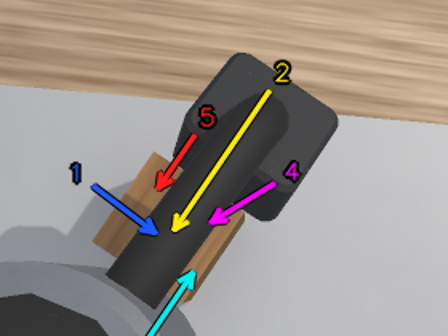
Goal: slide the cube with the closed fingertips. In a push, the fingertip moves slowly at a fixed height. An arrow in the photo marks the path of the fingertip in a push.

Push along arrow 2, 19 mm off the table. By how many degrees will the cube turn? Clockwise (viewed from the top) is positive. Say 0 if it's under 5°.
0
